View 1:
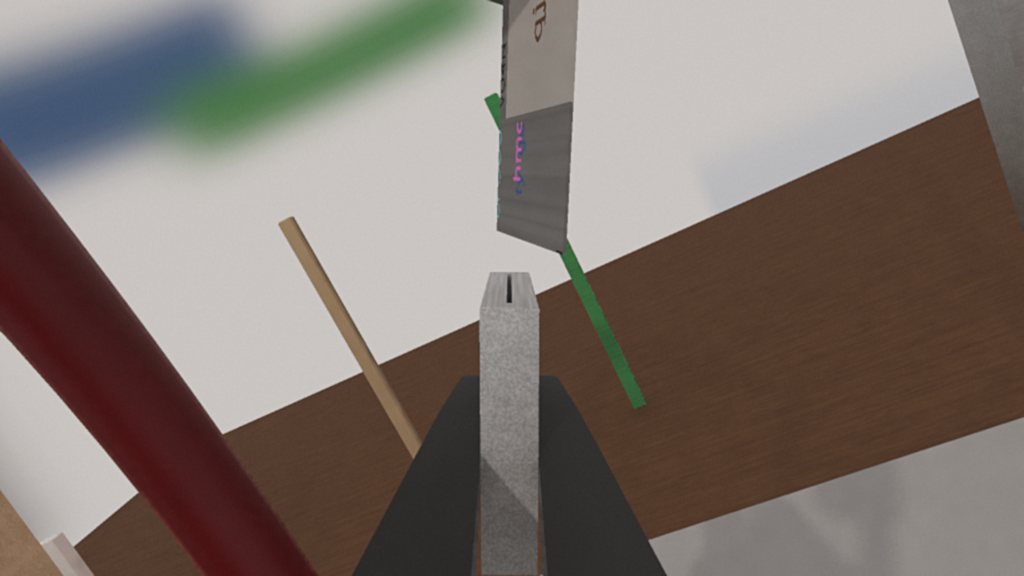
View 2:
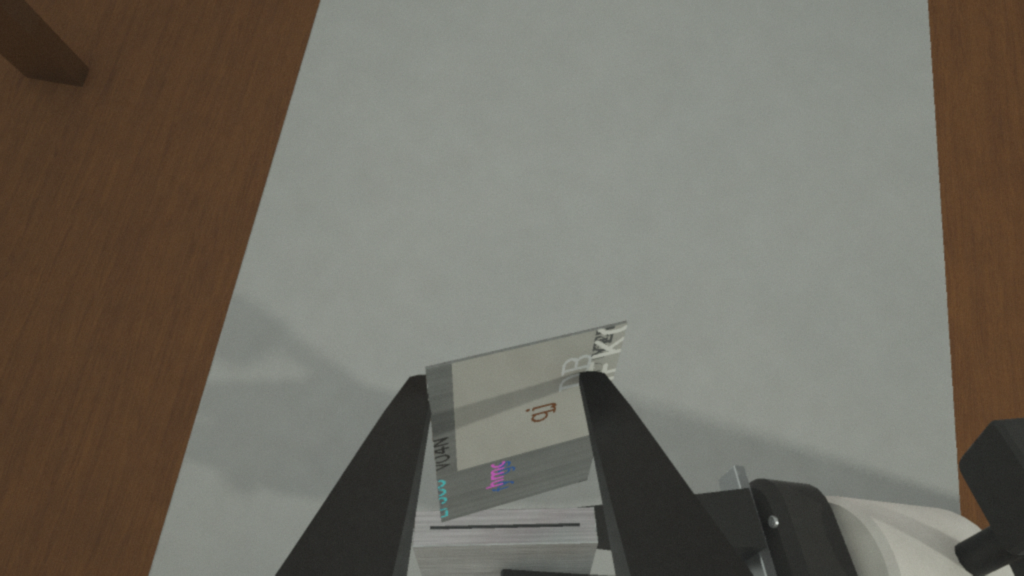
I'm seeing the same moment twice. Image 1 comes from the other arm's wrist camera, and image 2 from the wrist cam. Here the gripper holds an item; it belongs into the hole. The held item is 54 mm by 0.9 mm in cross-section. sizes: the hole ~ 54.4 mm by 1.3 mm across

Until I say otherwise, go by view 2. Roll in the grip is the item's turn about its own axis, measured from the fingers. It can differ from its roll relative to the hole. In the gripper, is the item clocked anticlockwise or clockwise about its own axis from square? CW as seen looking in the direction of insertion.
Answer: Anticlockwise
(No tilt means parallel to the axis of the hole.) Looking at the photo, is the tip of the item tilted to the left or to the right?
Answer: To the left.
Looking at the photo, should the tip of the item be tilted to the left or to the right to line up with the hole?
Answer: To the right.
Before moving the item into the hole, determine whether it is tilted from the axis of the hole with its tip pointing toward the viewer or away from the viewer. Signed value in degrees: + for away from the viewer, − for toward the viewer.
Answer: -2
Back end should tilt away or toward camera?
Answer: toward
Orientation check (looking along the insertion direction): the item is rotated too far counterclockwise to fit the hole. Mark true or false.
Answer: True
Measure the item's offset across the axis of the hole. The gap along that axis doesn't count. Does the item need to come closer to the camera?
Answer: Yes.
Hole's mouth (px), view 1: [509, 286]
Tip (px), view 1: [525, 241]
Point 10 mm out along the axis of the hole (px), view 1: [509, 249]
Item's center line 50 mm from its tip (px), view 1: [533, 39]
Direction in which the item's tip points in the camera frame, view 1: [-0.03, 0.98, 0.18]
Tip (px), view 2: [516, 499]
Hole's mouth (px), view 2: [504, 526]
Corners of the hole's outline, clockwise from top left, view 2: [432, 526], [576, 522], [577, 526], [432, 529]
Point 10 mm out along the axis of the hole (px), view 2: [504, 514]
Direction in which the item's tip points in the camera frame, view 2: [-0.03, 0.71, 0.71]
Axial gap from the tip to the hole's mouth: 12.4 mm
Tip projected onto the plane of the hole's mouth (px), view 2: [516, 514]
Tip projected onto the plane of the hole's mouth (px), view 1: [525, 288]
